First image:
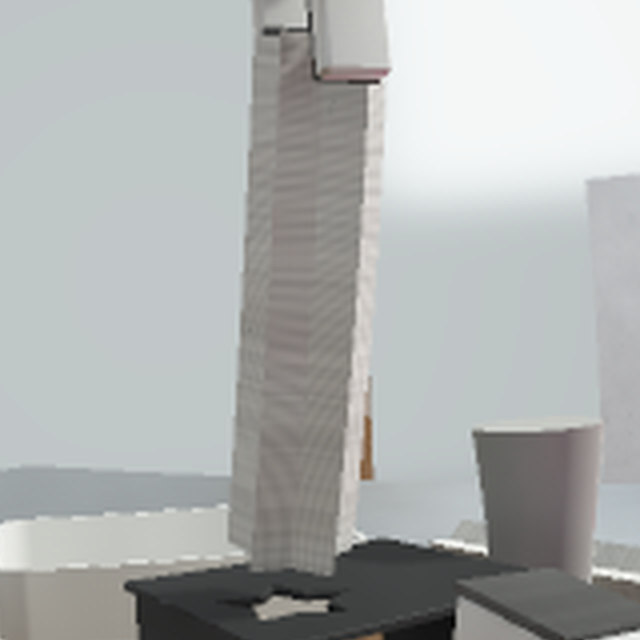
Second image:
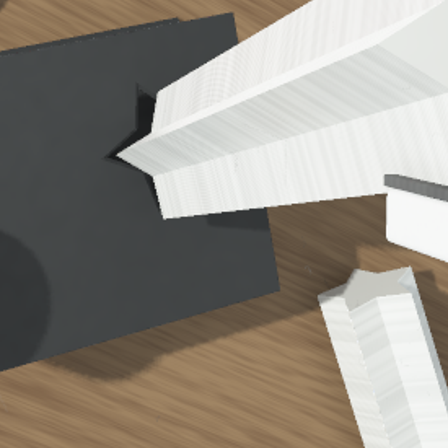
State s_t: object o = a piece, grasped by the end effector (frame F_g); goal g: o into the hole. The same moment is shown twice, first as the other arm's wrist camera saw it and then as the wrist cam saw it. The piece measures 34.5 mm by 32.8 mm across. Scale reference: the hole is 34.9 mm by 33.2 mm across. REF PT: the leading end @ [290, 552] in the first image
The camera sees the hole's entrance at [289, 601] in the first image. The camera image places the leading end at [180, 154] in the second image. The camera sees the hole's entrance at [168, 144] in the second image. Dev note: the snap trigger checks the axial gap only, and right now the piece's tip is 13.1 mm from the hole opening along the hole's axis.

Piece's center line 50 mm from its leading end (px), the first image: [304, 373]
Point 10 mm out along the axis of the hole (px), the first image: [287, 565]
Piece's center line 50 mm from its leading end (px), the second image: [250, 131]
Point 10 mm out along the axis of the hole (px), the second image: [180, 147]
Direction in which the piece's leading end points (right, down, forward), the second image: [-0.23, 0.19, 0.95]
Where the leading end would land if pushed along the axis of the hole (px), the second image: [164, 149]
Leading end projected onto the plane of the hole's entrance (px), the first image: [291, 599]

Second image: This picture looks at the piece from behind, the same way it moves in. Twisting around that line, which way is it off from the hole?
Clockwise.

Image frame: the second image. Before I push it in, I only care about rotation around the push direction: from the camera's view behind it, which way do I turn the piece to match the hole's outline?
Counterclockwise

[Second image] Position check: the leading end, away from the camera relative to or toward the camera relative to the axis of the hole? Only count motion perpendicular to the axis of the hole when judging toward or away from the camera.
Toward

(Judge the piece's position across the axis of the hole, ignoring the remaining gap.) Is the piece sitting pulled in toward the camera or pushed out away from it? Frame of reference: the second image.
Pulled in toward the camera, 0.9 mm.

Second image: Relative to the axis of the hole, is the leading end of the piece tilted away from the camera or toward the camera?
Away

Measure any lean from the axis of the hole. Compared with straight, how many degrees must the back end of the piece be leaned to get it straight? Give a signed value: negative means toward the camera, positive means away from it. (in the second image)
+6.1°

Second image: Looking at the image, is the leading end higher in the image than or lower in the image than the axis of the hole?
Lower

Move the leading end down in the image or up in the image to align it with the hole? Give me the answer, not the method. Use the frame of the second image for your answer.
Up

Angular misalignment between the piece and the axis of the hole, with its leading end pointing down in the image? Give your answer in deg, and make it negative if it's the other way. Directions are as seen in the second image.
11.1

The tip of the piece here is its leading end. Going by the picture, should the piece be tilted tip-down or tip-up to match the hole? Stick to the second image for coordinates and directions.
tip-up

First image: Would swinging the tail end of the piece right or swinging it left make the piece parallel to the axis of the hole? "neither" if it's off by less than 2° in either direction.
Left
